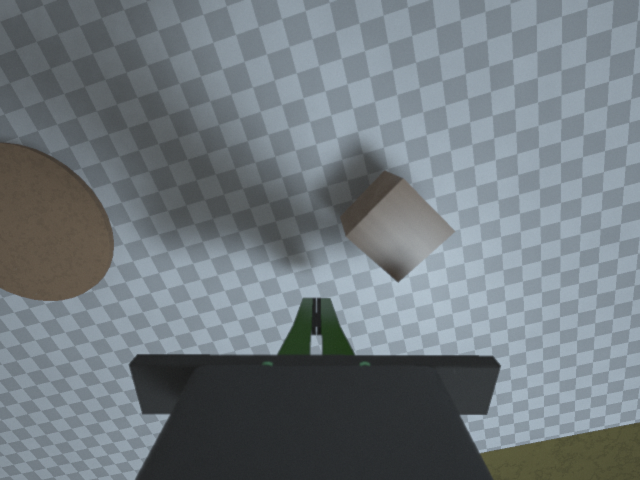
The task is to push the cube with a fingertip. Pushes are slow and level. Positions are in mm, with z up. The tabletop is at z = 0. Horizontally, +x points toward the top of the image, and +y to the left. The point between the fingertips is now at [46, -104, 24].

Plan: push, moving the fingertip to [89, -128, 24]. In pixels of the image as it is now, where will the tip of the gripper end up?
[361, 227]

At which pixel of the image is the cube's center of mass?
[390, 223]

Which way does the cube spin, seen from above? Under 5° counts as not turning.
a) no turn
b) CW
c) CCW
b

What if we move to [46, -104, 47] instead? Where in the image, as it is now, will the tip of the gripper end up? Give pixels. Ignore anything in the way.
[316, 326]
